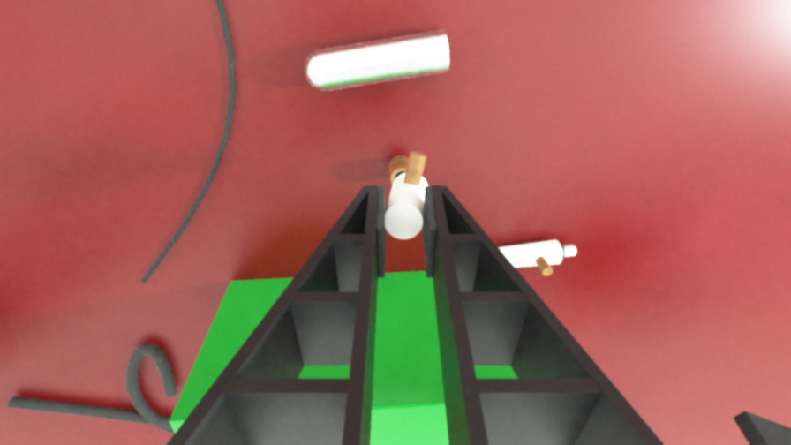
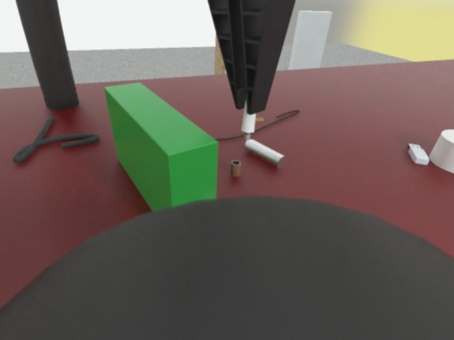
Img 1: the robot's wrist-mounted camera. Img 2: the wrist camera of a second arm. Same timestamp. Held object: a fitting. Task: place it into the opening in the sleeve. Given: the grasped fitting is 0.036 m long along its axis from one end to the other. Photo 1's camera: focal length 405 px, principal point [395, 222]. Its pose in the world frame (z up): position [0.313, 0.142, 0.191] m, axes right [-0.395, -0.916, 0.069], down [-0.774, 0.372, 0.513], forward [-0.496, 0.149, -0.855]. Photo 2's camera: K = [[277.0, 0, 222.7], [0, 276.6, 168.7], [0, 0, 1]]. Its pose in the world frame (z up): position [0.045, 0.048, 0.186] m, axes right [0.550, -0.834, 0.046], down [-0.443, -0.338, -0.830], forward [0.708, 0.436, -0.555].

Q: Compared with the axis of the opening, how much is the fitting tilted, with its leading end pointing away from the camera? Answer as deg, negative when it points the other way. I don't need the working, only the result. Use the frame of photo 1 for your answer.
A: 11

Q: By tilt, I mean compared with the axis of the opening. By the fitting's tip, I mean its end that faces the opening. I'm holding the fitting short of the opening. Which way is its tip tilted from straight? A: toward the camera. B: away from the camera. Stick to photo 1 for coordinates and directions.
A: B

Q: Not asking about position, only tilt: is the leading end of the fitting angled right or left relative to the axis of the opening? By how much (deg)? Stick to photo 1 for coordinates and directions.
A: Right, 7°

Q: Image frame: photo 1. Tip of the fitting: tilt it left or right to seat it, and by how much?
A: Left by 7°

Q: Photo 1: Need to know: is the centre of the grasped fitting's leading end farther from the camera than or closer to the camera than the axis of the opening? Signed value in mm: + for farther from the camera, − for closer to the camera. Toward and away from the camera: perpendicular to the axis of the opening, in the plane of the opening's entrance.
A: -9.0

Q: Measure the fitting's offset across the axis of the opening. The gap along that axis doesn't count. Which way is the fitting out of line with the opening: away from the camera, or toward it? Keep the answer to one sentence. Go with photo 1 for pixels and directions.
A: It is out of line toward the camera.

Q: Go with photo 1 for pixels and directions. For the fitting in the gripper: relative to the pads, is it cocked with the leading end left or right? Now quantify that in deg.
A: Right, 6°

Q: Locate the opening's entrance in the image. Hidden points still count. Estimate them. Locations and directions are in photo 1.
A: [402, 178]

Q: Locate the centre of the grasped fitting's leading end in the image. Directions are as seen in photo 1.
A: [411, 182]

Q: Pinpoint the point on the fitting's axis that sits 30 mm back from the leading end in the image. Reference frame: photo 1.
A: [405, 212]

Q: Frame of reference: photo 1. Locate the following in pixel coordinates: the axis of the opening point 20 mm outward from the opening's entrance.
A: [407, 202]

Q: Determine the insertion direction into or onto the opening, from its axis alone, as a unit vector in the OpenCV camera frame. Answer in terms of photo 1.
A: [-0.07, -0.51, 0.86]

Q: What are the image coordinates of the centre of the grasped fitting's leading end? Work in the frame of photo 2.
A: [246, 139]

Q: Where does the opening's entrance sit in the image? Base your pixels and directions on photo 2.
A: [236, 162]

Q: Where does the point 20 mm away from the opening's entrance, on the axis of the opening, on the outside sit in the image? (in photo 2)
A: [237, 144]

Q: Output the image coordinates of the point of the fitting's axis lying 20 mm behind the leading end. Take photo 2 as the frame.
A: [249, 118]

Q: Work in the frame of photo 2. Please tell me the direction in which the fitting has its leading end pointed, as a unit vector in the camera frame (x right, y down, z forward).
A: [-0.09, 0.93, 0.35]

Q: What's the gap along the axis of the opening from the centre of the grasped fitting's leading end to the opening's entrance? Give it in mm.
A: 23.2 mm

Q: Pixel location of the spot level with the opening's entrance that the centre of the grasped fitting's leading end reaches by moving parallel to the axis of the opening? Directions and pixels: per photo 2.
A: [244, 160]

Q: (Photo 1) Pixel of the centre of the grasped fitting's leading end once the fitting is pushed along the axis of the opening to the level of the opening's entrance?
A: [405, 156]

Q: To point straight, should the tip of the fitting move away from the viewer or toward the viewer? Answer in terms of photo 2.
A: away

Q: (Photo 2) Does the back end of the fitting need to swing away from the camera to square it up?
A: No

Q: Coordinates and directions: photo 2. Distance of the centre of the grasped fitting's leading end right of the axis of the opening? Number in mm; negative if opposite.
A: 7.9

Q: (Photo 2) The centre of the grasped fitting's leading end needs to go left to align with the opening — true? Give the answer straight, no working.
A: Yes
